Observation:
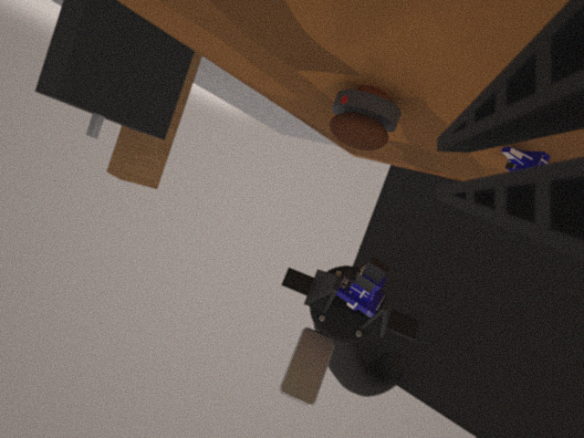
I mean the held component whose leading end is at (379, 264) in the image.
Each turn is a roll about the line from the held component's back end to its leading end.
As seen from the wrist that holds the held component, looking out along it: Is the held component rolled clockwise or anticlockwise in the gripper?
Anticlockwise
